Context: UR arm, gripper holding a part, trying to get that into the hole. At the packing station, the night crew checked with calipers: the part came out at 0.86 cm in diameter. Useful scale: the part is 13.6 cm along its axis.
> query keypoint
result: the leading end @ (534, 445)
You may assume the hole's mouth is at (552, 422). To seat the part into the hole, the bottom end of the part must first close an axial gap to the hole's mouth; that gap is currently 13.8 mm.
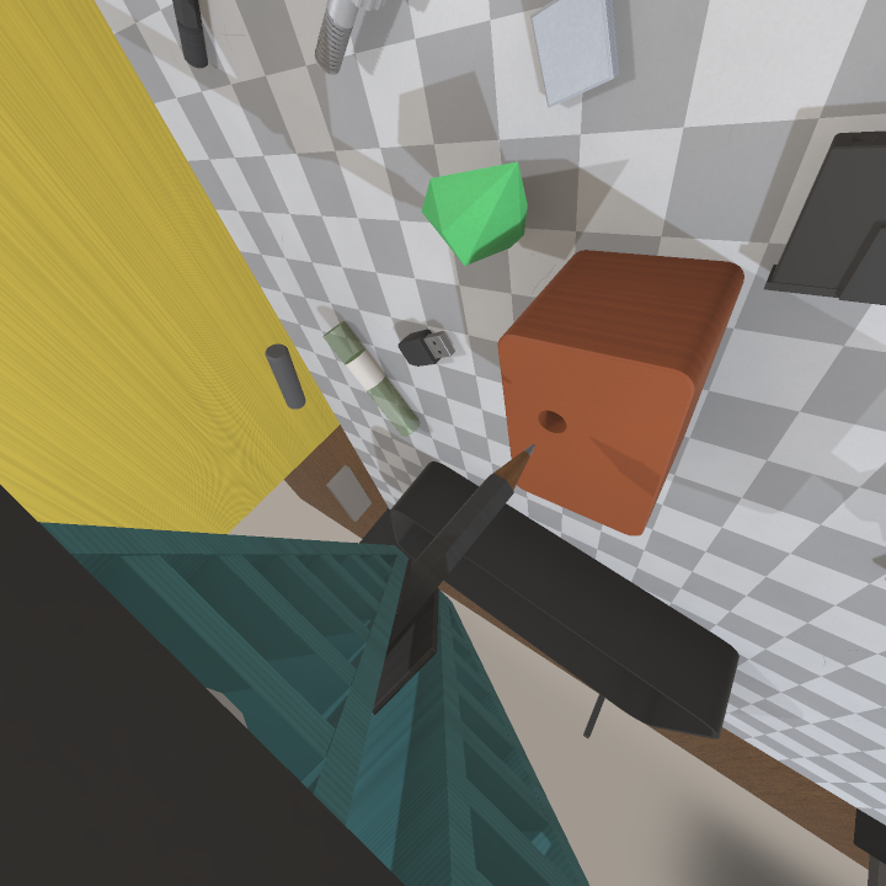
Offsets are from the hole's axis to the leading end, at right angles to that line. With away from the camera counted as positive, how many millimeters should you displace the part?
4.7 mm
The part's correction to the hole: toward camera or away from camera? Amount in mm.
Away from camera, 4.7 mm.
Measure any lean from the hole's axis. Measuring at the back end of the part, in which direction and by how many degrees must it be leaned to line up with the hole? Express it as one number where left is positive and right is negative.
-5°
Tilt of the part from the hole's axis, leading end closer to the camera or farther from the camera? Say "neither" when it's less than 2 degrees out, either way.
neither
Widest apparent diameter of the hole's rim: 31 px
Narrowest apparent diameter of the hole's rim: 19 px
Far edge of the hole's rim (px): (546, 429)
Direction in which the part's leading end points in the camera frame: [0.64, -0.65, 0.41]
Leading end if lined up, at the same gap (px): (530, 454)
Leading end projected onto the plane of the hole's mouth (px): (555, 412)
